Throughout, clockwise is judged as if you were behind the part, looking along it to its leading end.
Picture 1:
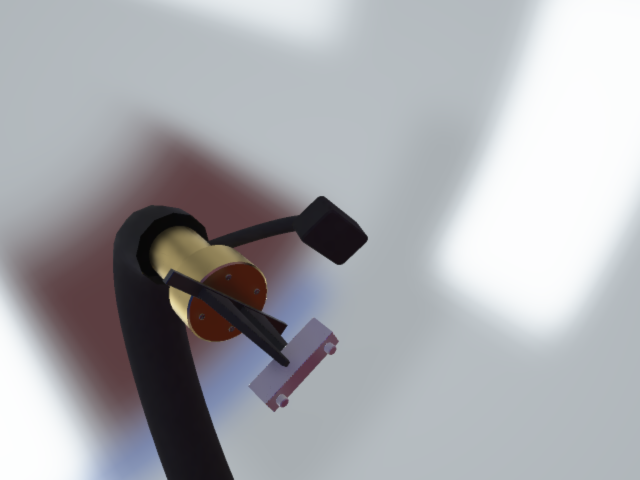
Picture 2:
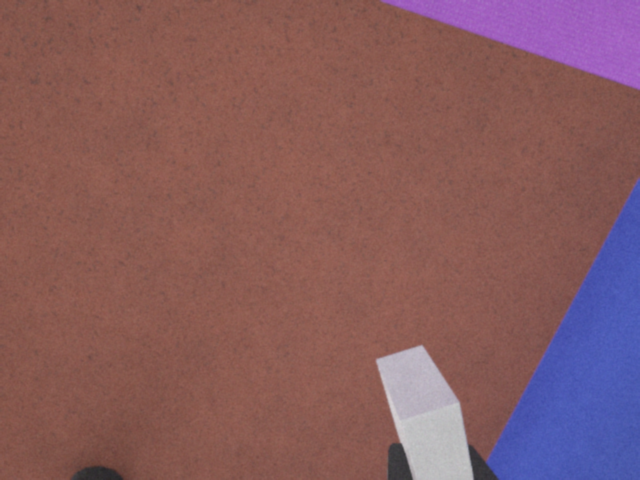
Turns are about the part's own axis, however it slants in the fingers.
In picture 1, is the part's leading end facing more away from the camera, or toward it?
Toward
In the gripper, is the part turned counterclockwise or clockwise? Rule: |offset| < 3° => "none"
Counterclockwise
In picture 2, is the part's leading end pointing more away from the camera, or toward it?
Away
